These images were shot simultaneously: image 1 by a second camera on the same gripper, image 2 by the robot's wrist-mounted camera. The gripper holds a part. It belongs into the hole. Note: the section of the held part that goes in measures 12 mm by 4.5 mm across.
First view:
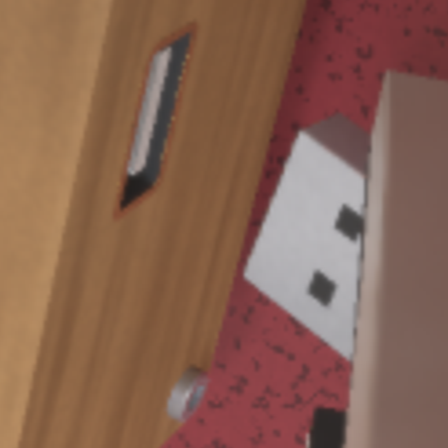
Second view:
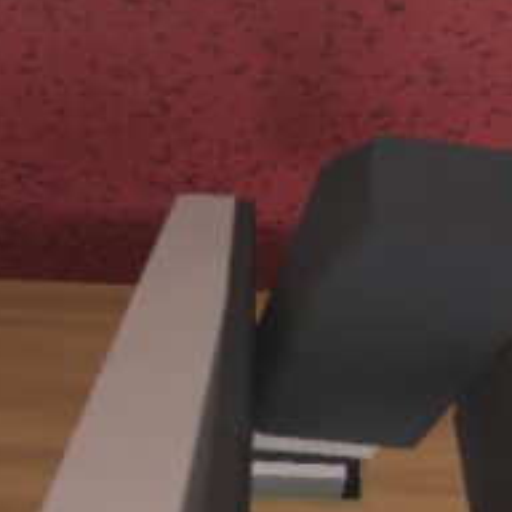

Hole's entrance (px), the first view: (154,121)
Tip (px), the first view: (289,193)
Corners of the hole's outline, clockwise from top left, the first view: (153,53), (192,29), (156,183), (117,213)
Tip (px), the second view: (309,429)
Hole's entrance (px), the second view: (299,474)
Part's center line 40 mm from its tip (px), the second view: (418,250)
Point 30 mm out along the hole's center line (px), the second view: (330,310)
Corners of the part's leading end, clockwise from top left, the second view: (247,399), (371,412), (371,459), (245,447)
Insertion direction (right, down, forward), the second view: [-0.07, 0.71, 0.70]
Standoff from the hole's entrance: 10.8 mm
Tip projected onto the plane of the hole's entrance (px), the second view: (299,481)
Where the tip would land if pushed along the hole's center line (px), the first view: (149,124)
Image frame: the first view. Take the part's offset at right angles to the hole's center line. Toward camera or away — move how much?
0.6 mm away from the camera.
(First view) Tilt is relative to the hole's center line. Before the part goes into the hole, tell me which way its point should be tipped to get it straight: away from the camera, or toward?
Toward
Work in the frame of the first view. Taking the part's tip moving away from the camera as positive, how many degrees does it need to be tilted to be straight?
-5°
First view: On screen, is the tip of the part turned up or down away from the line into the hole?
up
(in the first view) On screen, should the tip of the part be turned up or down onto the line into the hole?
down
